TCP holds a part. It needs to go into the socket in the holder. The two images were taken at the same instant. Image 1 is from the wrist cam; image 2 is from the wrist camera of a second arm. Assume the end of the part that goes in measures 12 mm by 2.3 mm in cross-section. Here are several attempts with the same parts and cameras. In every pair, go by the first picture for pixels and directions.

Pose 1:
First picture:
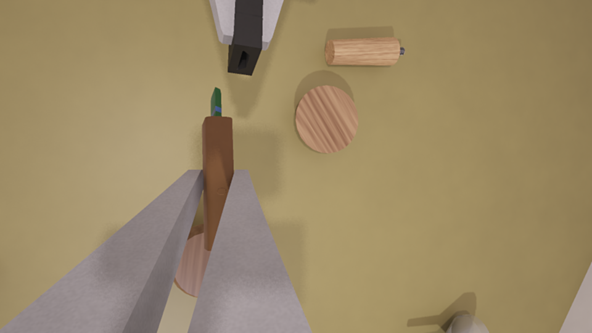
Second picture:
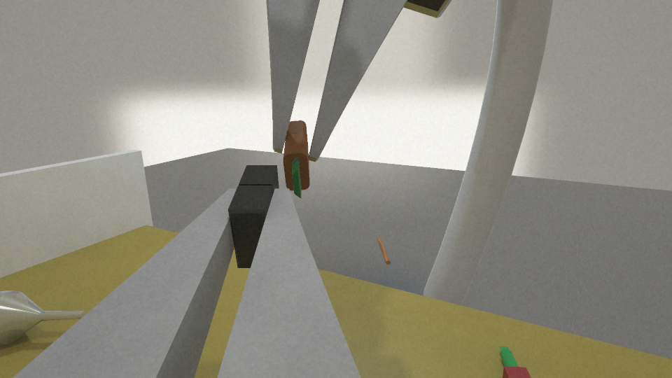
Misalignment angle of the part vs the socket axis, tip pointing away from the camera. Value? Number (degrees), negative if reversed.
-5

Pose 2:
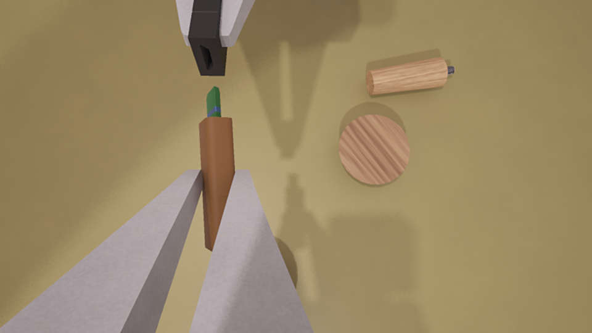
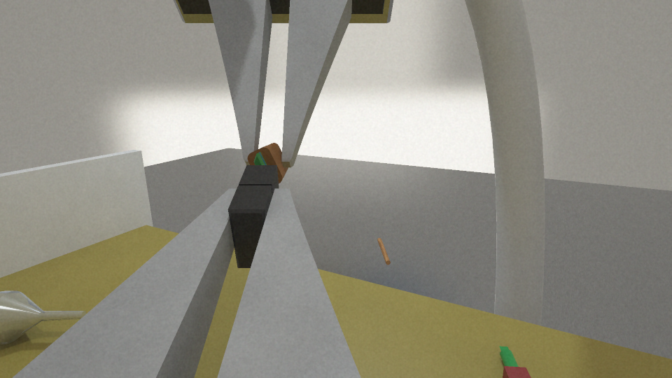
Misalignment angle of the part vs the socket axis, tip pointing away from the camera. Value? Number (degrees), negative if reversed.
-20
